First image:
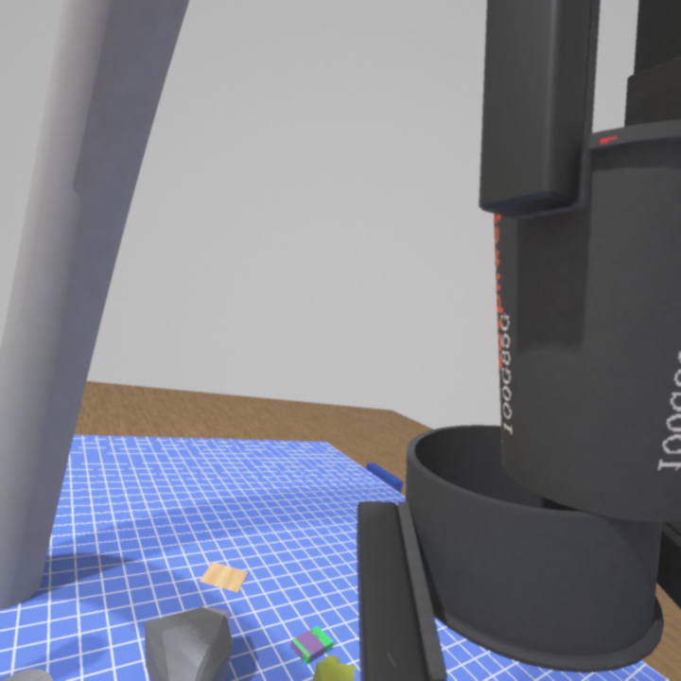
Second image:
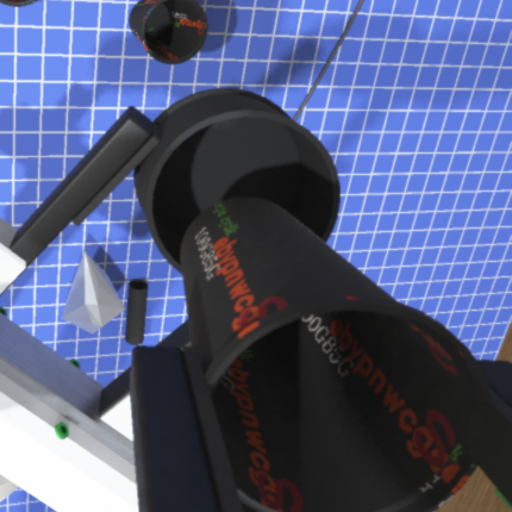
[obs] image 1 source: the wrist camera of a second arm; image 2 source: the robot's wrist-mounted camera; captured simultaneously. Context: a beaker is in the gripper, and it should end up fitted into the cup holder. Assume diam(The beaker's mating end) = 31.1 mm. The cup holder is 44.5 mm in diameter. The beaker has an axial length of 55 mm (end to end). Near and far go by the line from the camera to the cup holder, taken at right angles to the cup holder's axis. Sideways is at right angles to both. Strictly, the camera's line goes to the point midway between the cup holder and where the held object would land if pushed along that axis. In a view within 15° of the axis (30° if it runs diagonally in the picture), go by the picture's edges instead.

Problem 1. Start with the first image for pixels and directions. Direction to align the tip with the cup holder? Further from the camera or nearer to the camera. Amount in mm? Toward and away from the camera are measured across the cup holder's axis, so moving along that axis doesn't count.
further, 4.5 mm

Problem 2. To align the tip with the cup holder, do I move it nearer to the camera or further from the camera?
further

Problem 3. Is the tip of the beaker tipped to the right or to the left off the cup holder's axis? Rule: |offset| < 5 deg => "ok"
ok

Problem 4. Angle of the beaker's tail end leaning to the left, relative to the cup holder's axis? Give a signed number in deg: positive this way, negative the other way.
-1

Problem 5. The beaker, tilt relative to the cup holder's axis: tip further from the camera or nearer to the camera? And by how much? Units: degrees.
0 deg

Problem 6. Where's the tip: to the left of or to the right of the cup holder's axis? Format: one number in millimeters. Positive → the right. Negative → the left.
12.5

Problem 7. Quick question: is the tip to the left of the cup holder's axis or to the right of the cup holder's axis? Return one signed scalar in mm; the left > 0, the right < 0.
-12.5
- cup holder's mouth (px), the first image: (520,458)
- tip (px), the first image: (591,477)
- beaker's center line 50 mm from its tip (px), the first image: (614,203)
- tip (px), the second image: (241,254)
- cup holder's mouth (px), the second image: (242,204)
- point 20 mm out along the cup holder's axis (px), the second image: (267,240)
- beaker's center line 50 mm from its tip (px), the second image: (326,405)
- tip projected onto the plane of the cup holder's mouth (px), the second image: (241,253)
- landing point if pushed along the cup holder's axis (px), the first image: (591,478)

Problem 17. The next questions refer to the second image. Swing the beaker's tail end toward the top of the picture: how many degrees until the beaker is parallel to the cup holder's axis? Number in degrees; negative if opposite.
1
